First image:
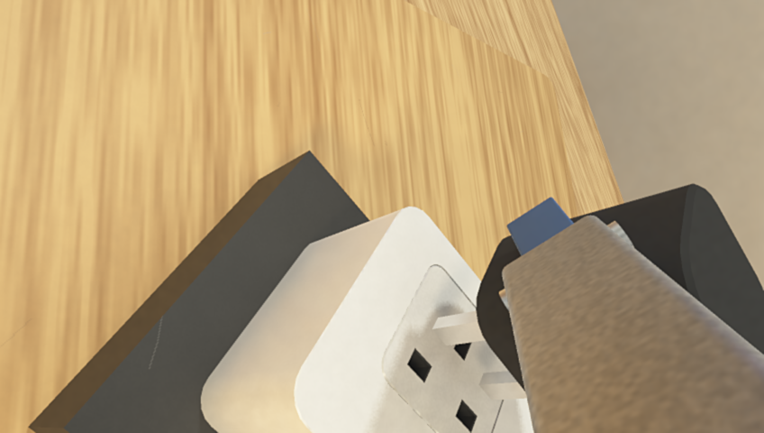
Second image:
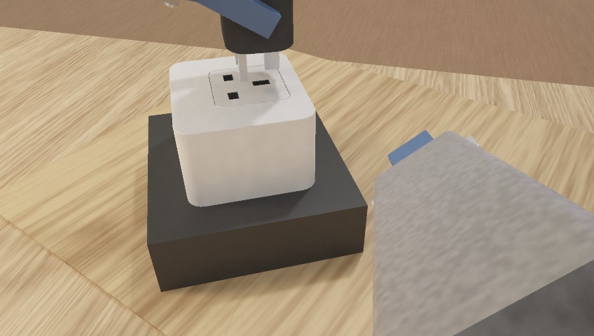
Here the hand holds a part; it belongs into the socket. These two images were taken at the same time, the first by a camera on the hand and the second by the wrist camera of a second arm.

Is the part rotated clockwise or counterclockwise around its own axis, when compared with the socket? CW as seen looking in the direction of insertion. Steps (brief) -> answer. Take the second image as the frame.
Across its tip, its midline runs from [237, 71] to [279, 67]
Matched to the socket, that would run from [237, 71] to [278, 67]
So it's rolled about 2° clockwise
Final answer: clockwise
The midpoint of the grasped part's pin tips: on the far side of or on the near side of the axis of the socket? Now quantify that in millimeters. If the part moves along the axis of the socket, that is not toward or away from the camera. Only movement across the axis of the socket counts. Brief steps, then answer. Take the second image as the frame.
The second image: tip at [258, 69], socket at [247, 84]
The first image: tip at [475, 333], socket at [455, 362]
Let g be the gap along the axis, d the offset away from the second image's camera, and s the offset to the right in the second image
s ≈ 6.6 mm
In the second image it looks 7.7 mm out along the axis: 0.89 g + 0.45 d - 0.01 s = 7.7
In the first image it looks 6.4 mm out along the axis: 0.76 g - 0.43 d + 0.49 s = 6.4
Solving: g = 6.6 mm, d = 4.3 mm
Final answer: far side, 4.3 mm
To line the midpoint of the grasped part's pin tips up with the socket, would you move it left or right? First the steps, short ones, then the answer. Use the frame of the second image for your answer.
Tip at [258, 69], socket at [247, 84]
Gap along the axis ≈ 6.6 mm
Pushed straight in, it lands at [259, 80]
Its miss has a component of 11.8 px right
Scale that way ≈ 1.8 px/mm
Offset = 11.8 / 1.8 = 6.6 mm
Final answer: left
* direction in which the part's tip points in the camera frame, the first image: [-0.68, 0.26, 0.69]
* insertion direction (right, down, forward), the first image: [-0.67, 0.25, 0.70]
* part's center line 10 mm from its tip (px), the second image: [257, 52]
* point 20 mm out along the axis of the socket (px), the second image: [244, 49]
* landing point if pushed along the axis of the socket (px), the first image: [457, 335]
